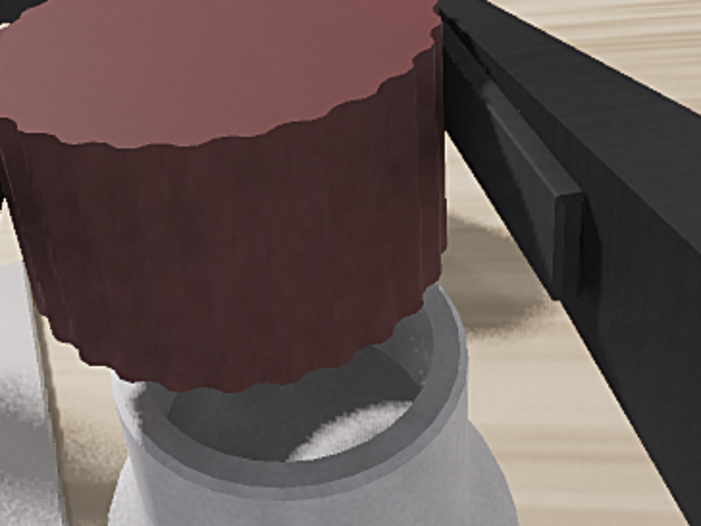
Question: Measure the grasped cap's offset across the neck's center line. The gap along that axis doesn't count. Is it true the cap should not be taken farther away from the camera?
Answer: Yes
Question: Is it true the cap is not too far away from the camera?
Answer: No
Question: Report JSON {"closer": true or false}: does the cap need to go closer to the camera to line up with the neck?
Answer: {"closer": true}
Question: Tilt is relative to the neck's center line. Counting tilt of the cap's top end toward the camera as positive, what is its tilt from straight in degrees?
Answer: -2.2°
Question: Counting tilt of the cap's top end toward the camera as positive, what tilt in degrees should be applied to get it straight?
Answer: 2.2°
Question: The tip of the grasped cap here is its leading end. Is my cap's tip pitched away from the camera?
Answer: No.
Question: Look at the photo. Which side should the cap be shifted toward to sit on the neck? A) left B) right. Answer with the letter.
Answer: B
